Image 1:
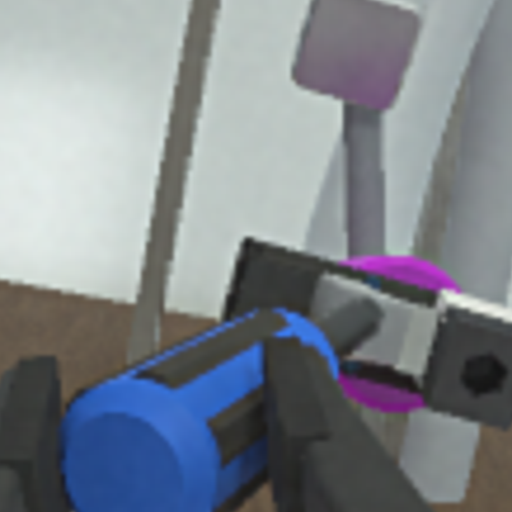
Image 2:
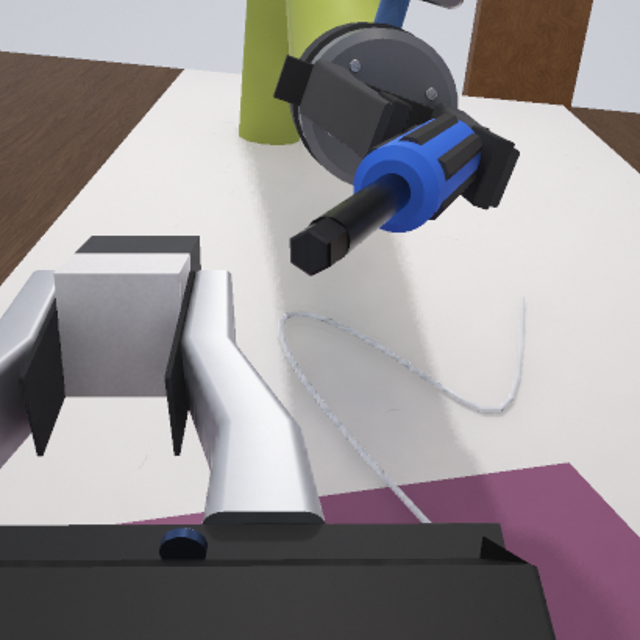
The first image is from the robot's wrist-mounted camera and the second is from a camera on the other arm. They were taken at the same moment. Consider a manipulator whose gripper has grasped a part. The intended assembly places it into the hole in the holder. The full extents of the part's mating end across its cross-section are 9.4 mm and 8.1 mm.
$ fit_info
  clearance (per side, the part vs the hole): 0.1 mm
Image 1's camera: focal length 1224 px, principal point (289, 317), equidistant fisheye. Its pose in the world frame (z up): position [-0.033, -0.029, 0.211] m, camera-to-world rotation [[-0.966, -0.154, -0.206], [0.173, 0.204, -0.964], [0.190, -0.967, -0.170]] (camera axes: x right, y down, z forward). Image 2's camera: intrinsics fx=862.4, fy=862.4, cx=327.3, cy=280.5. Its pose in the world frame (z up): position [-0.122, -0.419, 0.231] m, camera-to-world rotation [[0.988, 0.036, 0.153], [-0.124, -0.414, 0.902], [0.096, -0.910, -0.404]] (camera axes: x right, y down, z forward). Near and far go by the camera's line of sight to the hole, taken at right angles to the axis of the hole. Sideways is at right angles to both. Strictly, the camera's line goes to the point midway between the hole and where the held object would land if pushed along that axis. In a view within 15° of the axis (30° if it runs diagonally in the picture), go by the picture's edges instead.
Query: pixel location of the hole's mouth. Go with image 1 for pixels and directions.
(483, 376)
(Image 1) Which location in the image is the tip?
(364, 316)
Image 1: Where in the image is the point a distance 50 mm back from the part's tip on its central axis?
(291, 365)
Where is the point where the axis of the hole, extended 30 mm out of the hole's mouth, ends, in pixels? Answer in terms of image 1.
(510, 430)
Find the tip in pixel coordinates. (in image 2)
(309, 253)
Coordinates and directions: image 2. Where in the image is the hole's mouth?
(149, 290)
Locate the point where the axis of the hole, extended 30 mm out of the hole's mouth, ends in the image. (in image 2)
(175, 248)
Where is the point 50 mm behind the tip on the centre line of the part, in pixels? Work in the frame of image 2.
(385, 197)
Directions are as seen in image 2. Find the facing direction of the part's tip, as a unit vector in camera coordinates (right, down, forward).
[-0.34, 0.30, -0.89]
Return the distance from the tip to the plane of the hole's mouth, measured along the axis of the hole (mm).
2.6 mm
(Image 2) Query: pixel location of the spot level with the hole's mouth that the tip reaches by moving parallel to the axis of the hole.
(308, 257)
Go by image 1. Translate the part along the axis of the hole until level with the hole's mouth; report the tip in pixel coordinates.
(363, 312)
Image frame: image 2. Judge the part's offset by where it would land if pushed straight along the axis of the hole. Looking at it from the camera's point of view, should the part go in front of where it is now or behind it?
behind
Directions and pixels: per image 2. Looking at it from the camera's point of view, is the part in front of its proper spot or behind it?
front
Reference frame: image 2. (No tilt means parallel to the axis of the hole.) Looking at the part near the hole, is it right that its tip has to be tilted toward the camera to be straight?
Yes
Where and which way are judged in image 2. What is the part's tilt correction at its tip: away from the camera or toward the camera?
The tip needs 8.6° toward the camera.
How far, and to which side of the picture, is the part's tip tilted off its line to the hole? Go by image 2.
18.9° to the left
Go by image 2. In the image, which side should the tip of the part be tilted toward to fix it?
Right
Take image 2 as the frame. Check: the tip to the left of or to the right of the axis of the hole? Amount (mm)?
right, 25.5 mm
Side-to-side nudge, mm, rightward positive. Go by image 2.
-25.5 mm
